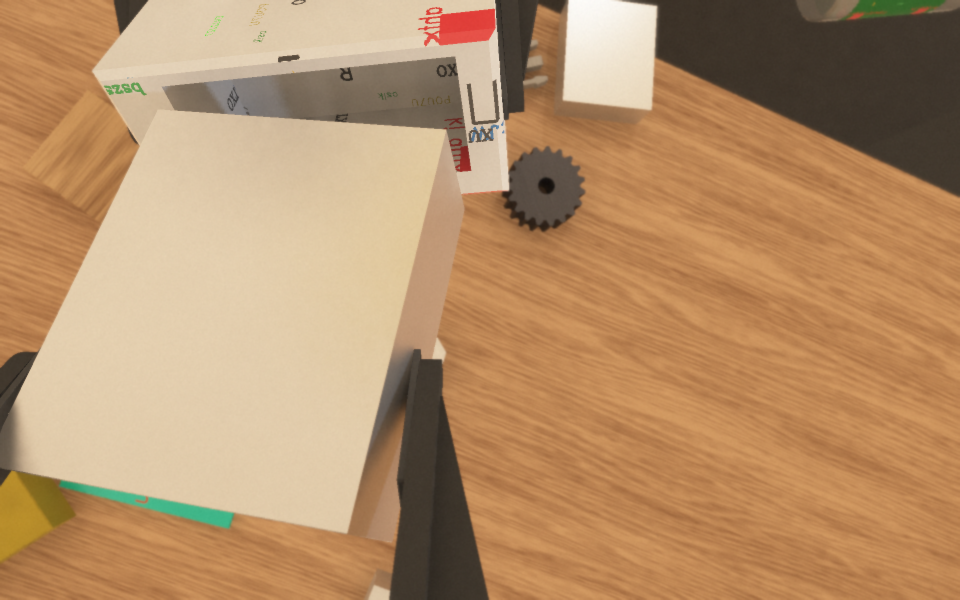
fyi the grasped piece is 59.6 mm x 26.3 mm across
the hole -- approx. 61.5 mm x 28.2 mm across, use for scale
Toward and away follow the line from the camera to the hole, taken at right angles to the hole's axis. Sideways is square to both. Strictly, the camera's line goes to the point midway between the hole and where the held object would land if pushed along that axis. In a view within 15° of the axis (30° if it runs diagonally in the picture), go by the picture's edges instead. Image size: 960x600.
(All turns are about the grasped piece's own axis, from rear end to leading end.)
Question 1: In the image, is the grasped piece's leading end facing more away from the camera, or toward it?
Away
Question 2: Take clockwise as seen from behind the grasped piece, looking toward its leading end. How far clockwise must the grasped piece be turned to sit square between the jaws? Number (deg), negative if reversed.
7
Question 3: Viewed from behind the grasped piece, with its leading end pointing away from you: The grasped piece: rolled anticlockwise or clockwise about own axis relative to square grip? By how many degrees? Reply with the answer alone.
Anticlockwise, 7°
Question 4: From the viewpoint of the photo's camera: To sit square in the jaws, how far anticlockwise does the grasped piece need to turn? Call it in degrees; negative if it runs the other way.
-7
